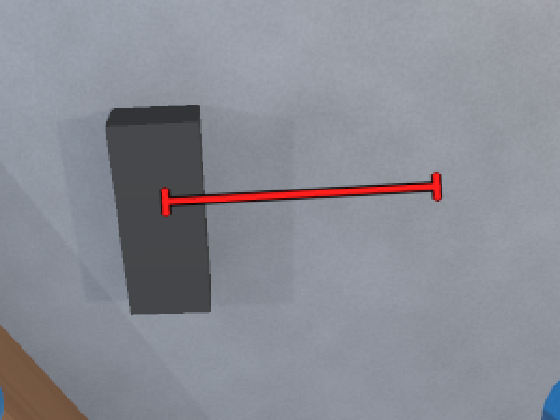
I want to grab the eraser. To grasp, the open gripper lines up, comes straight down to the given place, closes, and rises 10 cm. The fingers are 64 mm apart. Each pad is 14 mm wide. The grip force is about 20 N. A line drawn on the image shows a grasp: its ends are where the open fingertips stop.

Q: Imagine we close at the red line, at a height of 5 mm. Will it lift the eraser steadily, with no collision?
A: No.
